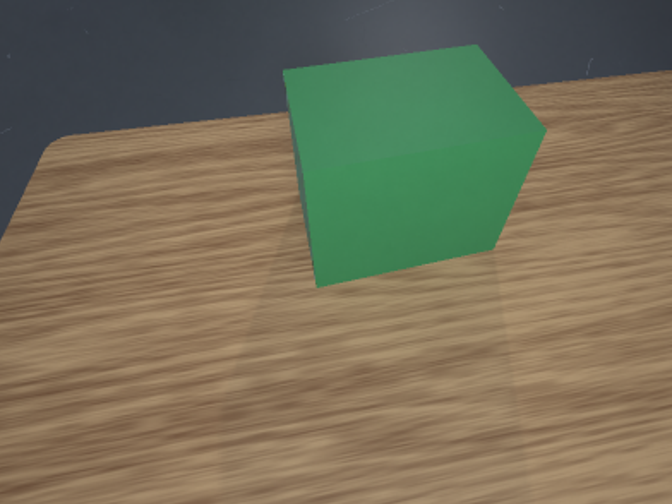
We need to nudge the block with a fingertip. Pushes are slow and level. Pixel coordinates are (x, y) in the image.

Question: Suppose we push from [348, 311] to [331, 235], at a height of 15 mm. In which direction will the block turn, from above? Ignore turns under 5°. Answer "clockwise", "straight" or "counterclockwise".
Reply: clockwise
